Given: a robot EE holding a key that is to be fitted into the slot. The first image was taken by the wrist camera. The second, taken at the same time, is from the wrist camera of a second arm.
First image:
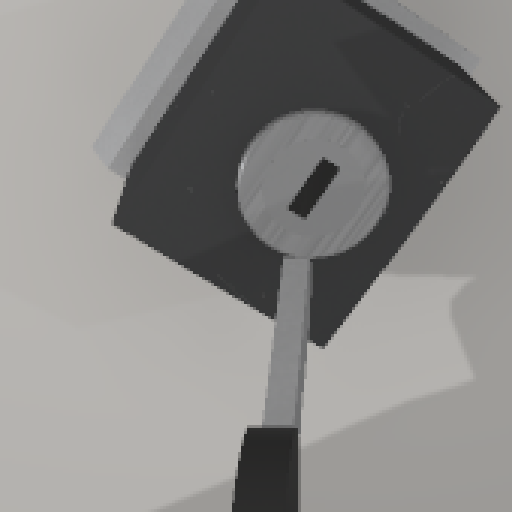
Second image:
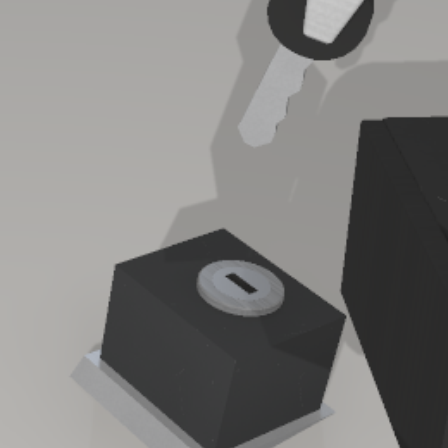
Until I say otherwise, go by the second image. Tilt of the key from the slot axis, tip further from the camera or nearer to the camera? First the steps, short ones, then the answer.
If it were straight, the key would be seen about 63° from end-on
It's seen about 56° from end-on
Its rear end leans 63 - 56 = 7° nearer to the camera, so its tip points further from the camera
Answer: further
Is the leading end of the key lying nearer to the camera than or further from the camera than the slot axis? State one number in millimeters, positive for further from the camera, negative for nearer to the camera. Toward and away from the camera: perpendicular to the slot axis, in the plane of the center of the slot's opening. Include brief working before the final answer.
The second image: tip at (250, 142), slot at (241, 283)
The first image: tip at (298, 272), slot at (314, 188)
Let g be the gap along the axis, d the offset away from the second image's camera, and s the offset to the right in the second image
s ≈ -5.0 mm
In the second image it looks 31.5 mm out along the axis: 0.84 g + 0.54 d = 31.5
In the first image it looks -3.3 mm across the axis (right is positive): 0.99 d - 0.11 s = -3.3
Solving: g = 40.0 mm, d = -3.9 mm
Answer: -3.9
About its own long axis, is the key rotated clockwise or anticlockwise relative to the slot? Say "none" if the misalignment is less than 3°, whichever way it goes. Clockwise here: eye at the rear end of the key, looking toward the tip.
anticlockwise
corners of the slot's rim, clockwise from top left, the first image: (323, 156), (341, 168), (305, 219), (286, 208)
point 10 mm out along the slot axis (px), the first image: (319, 213)
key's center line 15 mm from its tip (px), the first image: (288, 373)
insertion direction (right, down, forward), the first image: [0.04, -0.23, 0.97]
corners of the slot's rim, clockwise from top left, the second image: (224, 275), (233, 272), (258, 291), (249, 294)
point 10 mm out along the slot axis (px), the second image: (249, 249)
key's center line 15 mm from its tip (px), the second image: (277, 90)
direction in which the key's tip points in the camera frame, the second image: [-0.27, 0.65, 0.71]
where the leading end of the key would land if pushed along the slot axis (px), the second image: (218, 287)
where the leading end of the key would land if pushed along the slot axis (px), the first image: (281, 157)
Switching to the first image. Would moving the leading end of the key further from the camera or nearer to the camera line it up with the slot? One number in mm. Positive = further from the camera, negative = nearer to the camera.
5.3
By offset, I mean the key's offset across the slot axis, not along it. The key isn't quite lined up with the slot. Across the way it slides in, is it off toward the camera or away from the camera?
toward
